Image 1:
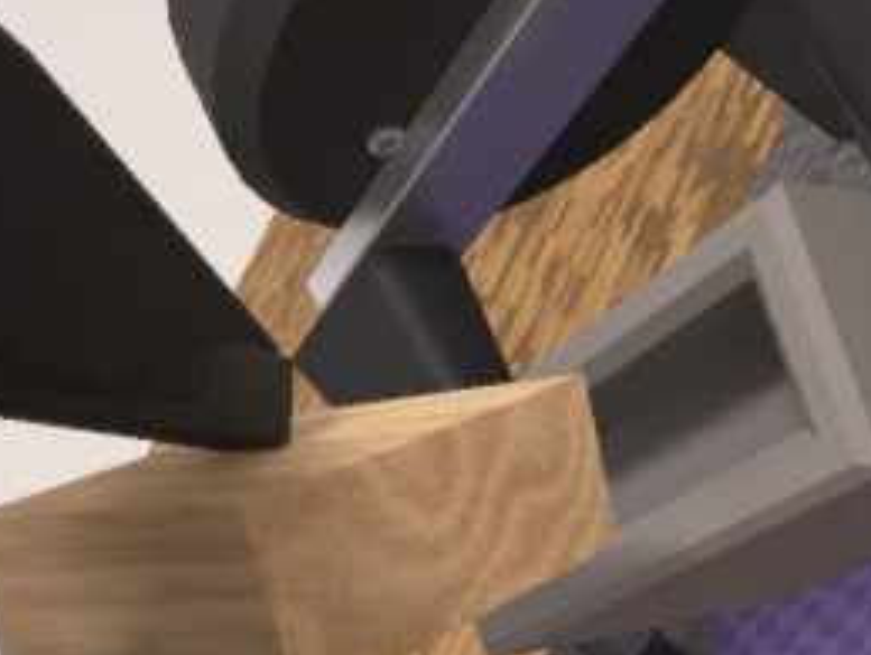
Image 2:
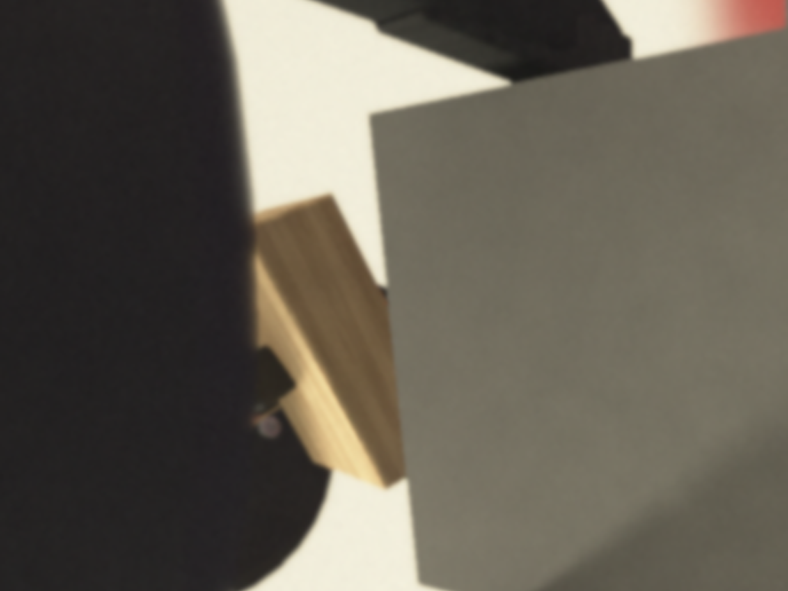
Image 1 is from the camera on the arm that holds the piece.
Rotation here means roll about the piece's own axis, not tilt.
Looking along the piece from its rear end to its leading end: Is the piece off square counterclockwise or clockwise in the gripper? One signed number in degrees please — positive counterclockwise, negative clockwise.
2
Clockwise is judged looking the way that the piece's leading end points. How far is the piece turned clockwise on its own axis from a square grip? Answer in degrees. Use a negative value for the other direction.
-2
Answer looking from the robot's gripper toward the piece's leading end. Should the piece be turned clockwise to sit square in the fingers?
Yes
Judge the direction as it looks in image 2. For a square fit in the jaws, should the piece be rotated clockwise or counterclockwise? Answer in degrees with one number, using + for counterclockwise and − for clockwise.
2
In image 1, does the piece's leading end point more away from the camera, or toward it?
Away
